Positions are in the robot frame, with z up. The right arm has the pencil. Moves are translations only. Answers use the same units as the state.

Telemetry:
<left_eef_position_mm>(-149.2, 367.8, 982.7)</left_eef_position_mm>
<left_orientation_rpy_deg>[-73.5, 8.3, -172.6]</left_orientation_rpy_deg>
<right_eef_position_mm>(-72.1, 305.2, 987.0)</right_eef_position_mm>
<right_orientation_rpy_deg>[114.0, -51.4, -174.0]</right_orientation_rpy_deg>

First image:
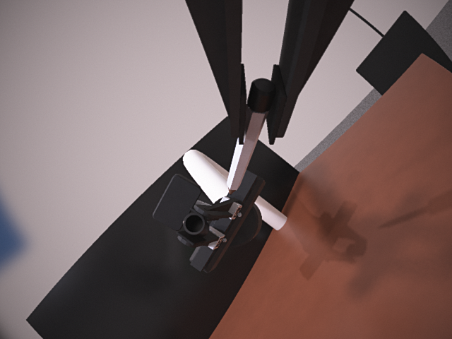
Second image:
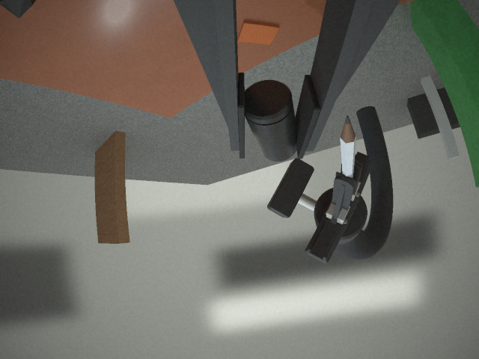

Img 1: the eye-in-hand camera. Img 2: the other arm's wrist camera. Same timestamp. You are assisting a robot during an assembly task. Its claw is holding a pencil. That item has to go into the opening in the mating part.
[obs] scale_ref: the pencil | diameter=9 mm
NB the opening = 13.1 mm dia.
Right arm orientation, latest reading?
[114.0, -51.4, -174.0]

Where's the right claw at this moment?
(-72.1, 305.2, 987.0)

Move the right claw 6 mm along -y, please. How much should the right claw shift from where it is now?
(0.0, -6.0, 0.0)
